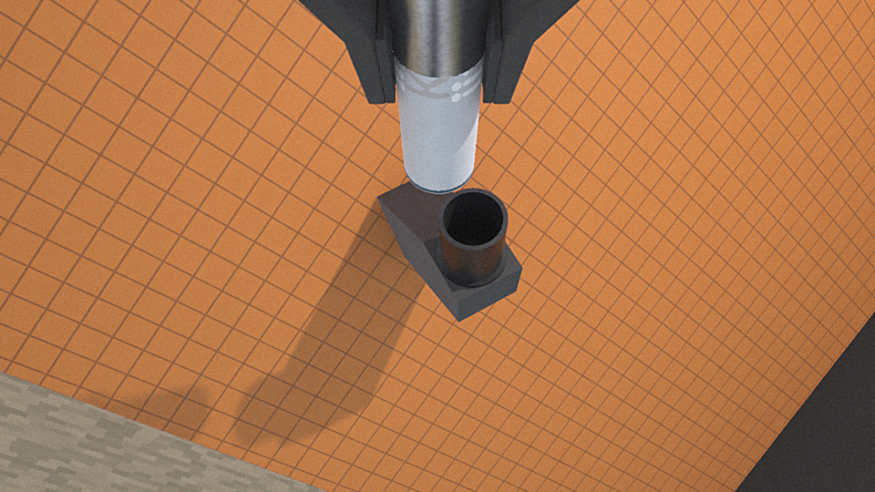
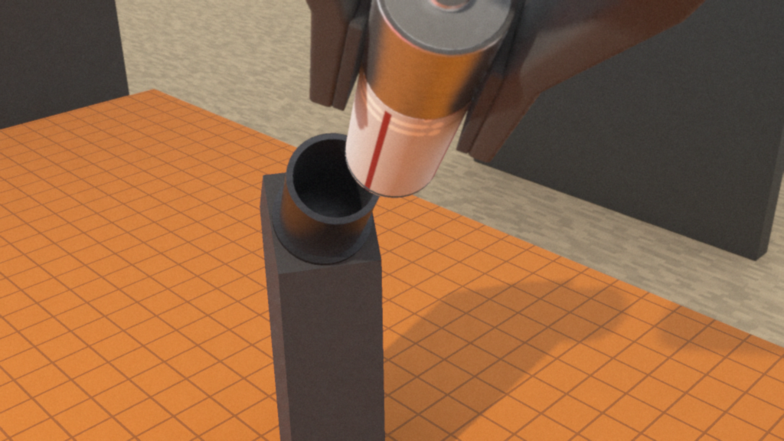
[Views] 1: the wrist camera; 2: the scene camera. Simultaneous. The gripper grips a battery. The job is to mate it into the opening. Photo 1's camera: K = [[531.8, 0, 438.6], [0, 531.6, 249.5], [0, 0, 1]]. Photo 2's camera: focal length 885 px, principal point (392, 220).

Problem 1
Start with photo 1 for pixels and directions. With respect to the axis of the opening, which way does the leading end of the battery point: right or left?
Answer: left
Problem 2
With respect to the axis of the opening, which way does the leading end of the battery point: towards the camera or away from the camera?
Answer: towards
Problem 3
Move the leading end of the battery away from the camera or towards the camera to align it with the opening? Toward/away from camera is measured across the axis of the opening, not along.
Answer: towards
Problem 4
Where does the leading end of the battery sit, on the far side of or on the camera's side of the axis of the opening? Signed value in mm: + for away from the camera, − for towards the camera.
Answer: 2.3
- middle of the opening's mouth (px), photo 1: (473, 218)
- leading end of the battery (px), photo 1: (439, 165)
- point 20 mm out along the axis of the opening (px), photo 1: (473, 189)
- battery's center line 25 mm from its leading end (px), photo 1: (439, 107)
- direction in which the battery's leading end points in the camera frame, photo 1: [0.00, 0.46, 0.89]
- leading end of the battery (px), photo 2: (392, 153)
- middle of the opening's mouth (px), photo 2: (334, 177)
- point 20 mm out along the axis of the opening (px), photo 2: (344, 147)
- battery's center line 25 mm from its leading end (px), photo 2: (407, 109)
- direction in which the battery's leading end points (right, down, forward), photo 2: [-0.11, 0.27, 0.96]
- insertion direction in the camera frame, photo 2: [-0.17, 0.31, 0.94]
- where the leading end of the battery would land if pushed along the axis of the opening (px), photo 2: (371, 199)
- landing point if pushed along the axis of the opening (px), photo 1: (442, 213)
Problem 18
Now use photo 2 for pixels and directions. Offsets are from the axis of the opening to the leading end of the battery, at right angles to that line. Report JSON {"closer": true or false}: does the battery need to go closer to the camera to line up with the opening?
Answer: {"closer": false}
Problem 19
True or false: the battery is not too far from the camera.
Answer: True
